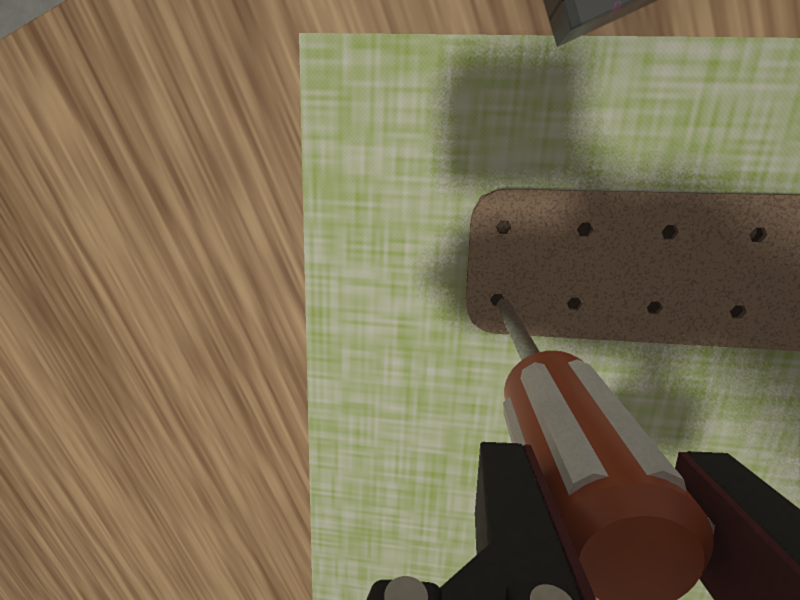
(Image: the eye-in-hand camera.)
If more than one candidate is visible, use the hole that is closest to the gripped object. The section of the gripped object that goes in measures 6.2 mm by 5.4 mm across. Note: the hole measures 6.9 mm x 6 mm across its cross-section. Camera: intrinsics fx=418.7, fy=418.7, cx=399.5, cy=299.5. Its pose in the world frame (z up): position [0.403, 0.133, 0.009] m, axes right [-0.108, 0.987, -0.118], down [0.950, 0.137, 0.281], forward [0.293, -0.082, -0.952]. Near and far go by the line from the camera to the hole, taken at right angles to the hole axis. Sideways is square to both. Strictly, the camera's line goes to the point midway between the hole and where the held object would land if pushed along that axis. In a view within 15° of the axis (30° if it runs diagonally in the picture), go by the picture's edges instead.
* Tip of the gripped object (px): (503, 304)
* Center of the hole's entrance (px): (497, 300)
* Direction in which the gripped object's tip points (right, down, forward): [0.08, -0.28, 0.96]
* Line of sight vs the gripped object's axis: 19°
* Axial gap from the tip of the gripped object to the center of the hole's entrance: 7.2 mm
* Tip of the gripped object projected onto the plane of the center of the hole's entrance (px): (501, 299)
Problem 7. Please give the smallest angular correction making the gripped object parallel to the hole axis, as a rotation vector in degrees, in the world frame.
[2, 0, 0]
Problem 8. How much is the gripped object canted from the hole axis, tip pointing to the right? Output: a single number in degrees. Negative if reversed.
-2
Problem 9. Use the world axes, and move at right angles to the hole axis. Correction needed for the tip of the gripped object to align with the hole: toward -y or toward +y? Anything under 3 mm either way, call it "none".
none
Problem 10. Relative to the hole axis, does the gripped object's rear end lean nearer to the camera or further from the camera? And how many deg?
1° further
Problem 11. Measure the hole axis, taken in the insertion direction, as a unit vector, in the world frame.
[0.00, 0.00, -1.00]
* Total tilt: 2°
